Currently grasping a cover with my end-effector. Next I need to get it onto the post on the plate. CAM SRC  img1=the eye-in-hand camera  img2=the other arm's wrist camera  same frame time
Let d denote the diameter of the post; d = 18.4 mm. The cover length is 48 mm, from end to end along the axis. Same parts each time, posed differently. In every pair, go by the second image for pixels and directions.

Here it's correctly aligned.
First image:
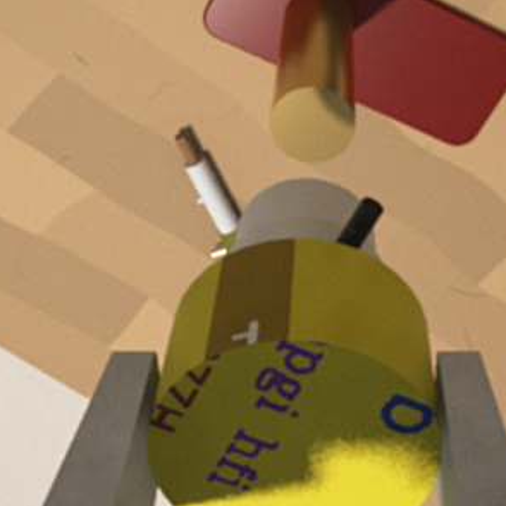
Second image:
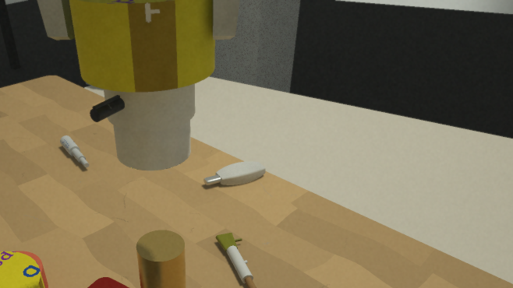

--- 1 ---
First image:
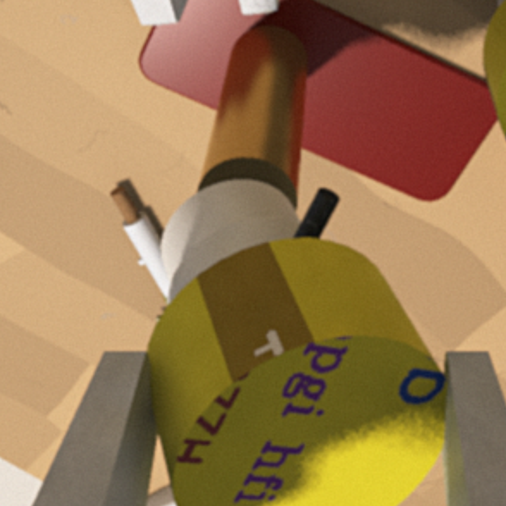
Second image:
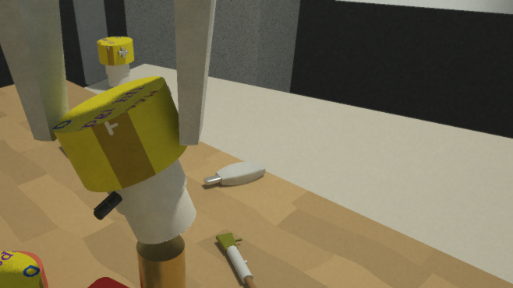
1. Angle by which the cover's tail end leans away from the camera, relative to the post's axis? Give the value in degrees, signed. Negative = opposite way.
+6
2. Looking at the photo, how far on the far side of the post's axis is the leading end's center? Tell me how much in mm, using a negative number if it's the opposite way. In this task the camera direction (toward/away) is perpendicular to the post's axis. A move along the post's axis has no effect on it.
+1.0
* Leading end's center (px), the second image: (165, 223)
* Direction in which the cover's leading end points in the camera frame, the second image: [0.36, 0.81, 0.46]

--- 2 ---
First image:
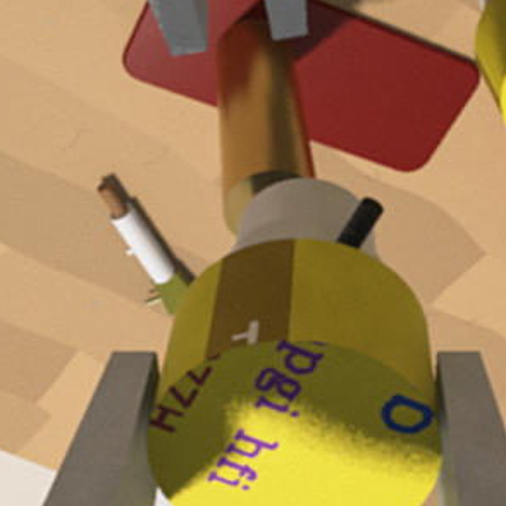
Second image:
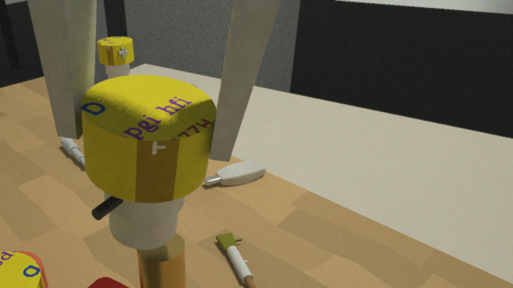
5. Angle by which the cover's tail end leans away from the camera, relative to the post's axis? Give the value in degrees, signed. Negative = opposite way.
-7
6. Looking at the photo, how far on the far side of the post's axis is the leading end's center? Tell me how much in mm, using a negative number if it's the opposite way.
-1.7
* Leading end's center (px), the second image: (143, 225)
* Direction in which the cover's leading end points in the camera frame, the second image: [-0.09, 0.76, 0.64]

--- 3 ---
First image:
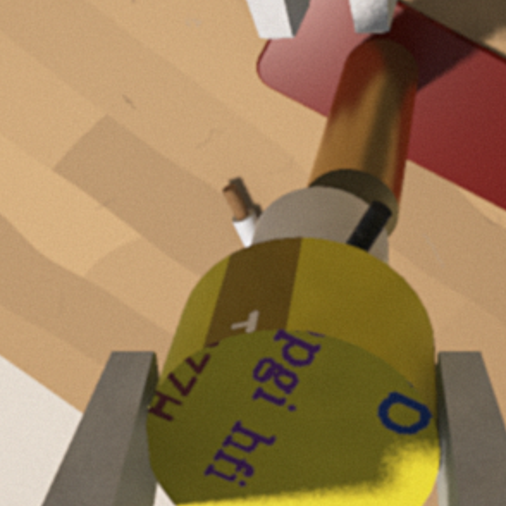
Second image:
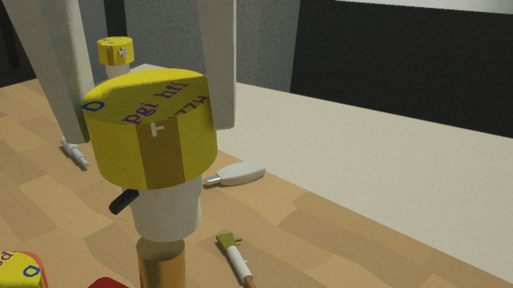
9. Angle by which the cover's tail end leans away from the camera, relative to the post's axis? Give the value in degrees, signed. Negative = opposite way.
-3
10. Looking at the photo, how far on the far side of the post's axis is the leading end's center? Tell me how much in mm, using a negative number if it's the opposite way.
-1.4
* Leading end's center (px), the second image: (168, 220)
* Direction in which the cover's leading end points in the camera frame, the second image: [0.12, 0.80, 0.59]

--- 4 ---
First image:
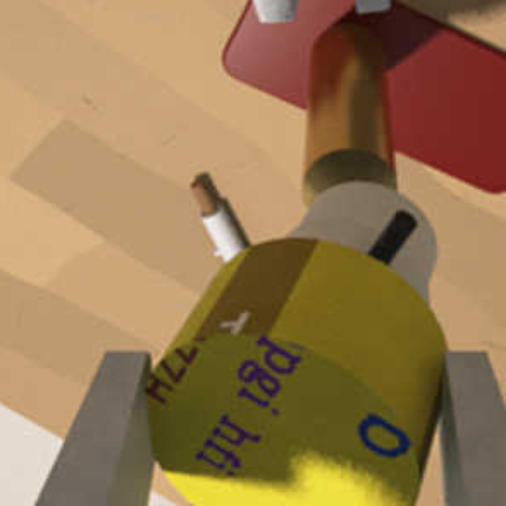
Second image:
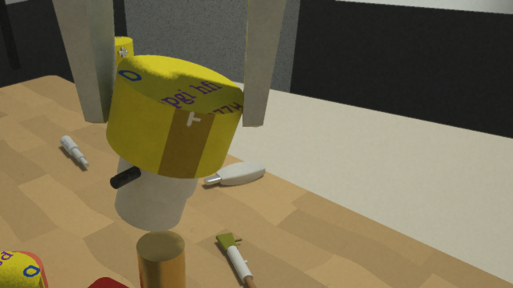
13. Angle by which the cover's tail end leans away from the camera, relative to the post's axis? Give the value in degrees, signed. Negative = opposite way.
-4
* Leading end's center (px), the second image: (148, 209)
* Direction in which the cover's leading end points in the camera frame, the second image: [-0.25, 0.78, 0.57]

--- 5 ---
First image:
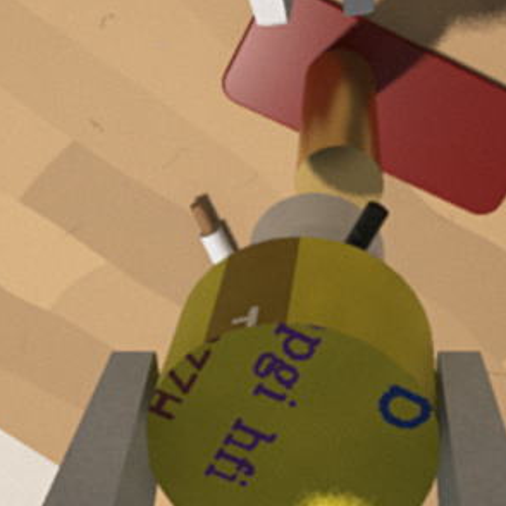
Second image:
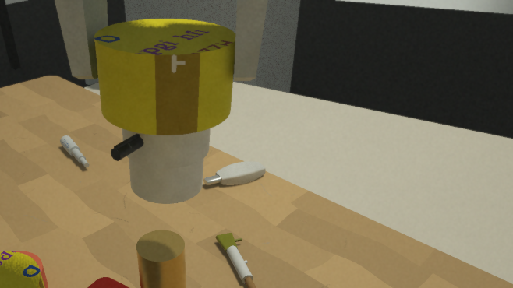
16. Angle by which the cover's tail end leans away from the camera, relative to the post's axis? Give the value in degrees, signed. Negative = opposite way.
-1
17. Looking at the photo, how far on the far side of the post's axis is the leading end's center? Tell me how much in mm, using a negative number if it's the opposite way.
-2.3
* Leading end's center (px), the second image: (166, 183)
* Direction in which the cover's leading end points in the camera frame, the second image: [-0.01, 0.83, 0.56]
